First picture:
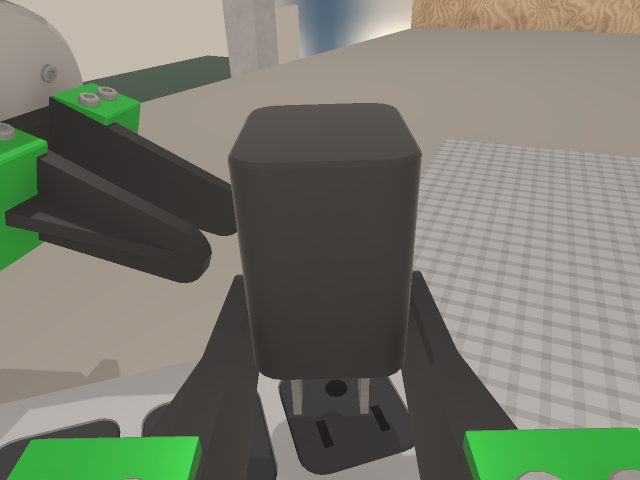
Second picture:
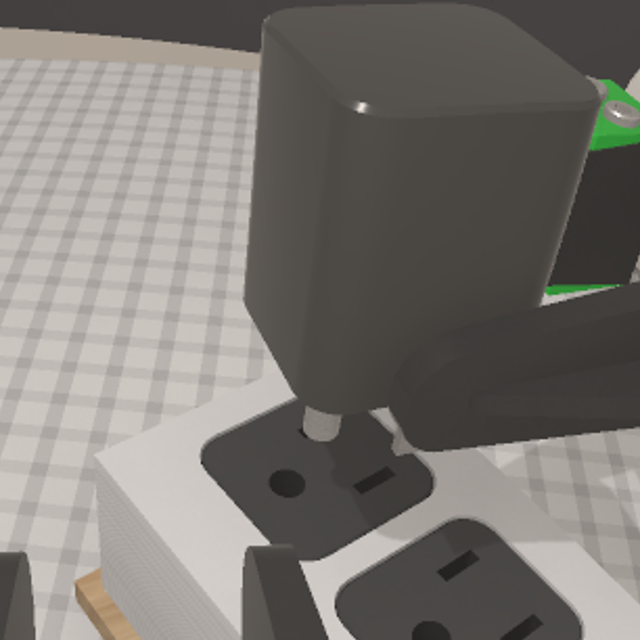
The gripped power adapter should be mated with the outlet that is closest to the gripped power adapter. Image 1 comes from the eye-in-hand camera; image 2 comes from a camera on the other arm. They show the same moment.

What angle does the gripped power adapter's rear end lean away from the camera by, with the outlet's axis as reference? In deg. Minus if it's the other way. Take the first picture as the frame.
0
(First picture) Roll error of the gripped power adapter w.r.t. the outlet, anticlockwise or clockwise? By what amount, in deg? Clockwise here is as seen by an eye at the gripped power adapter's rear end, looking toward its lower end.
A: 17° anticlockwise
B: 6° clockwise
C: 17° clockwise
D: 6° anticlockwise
C
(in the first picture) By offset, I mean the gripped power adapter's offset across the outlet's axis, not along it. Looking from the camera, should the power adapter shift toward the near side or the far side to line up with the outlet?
Far side
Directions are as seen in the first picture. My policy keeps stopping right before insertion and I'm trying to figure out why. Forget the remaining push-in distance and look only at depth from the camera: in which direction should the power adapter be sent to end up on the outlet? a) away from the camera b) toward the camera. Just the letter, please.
a
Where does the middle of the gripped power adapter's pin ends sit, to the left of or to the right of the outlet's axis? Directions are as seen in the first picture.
left
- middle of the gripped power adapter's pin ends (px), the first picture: [330, 382]
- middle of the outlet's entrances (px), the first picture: [344, 407]
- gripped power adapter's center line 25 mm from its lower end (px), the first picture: [327, 282]
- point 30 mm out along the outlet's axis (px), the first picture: [344, 299]
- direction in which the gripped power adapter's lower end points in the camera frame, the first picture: [0.03, 0.87, 0.50]
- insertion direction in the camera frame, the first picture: [0.03, 0.87, 0.50]
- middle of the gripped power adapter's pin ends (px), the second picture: [360, 422]
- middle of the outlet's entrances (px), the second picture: [319, 466]
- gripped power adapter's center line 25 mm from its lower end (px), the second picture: [392, 272]
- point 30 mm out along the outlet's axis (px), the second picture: [350, 301]
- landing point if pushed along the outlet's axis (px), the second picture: [347, 477]
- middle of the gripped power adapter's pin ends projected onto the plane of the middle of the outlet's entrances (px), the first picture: [331, 419]
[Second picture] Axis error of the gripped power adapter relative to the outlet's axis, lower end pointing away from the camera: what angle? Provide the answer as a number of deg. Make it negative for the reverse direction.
0
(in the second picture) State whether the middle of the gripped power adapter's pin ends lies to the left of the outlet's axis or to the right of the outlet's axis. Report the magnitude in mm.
4.3 mm right
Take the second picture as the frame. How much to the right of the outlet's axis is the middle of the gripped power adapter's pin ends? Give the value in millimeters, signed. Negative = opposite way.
4.3
